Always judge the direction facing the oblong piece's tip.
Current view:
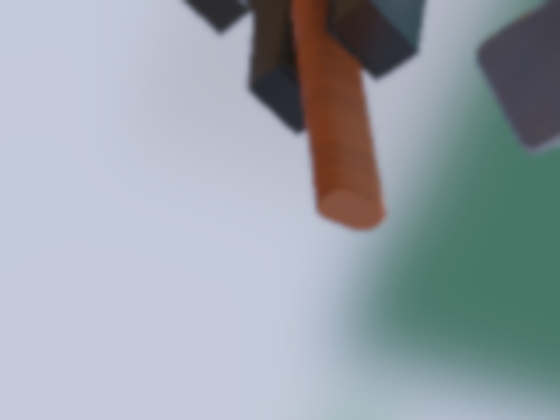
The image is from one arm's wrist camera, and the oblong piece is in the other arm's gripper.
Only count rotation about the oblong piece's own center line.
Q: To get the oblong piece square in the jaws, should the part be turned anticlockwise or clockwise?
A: Clockwise
